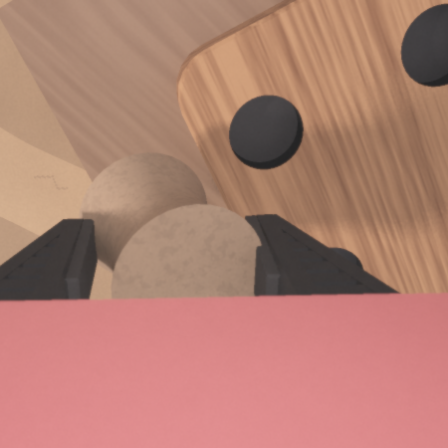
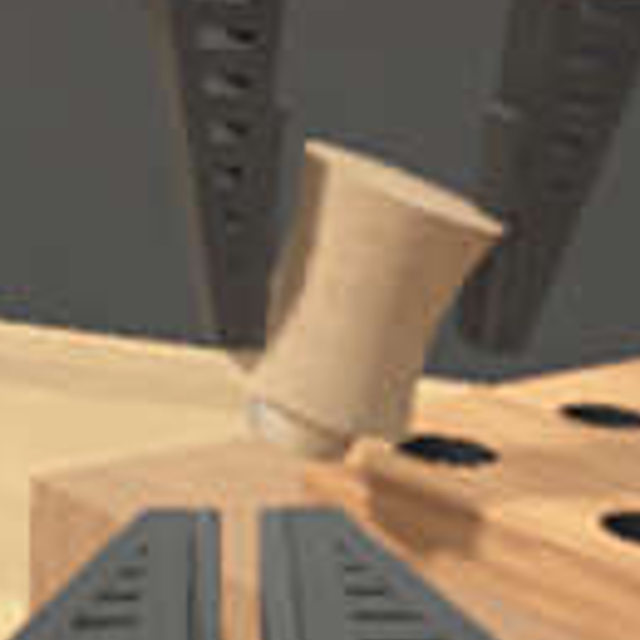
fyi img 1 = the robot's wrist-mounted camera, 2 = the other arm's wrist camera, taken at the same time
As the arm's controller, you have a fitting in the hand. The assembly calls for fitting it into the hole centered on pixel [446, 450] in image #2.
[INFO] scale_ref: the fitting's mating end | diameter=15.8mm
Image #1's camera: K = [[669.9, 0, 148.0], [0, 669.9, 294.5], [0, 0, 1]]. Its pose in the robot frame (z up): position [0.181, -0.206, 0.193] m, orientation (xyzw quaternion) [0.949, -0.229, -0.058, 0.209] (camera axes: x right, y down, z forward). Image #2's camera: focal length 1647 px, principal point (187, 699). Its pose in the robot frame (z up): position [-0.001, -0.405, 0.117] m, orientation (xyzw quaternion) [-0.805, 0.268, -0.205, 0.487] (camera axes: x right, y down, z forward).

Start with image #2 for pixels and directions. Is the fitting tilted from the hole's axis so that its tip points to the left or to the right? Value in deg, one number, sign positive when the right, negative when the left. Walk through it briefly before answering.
Tip at (295, 440)
30 mm back along its center line: (382, 237)
If it were straight, that would be at (317, 222)
The difference has a component of 66.1 px to the right
At about 7.55 px/mm, that's 66.1 / 7.55 = 8.8 mm
Its back end leans asin(8.8 / 30) = 17° that way, so its tip points to the left
=> -17
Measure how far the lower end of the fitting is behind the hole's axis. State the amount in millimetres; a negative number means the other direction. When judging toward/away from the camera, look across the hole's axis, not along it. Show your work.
Image #2: tip at (295, 440), hole at (446, 450)
Image #1: tip at (136, 206), hole at (266, 133)
Let g be the gap along the axis, d the offset away from image #2's camera, and s the offset to the right in image #2
s ≈ -22.0 mm
In image #2 it looks -1.1 mm out along the axis: 0.96 g + 0.29 d + 0.01 s = -1.1
In image #1 it looks -31.9 mm across the axis (right is positive): 0.85 d + 0.53 s = -31.9
Solving: g = 6.3 mm, d = -23.8 mm
=> -23.8
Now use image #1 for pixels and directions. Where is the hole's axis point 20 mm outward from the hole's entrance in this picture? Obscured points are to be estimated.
(281, 154)
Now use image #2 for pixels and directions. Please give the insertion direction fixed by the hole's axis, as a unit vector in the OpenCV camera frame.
[-0.07, 0.89, 0.44]
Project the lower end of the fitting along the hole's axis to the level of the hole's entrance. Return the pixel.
(291, 482)
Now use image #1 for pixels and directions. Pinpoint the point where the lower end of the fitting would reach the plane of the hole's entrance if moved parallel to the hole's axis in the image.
(136, 198)
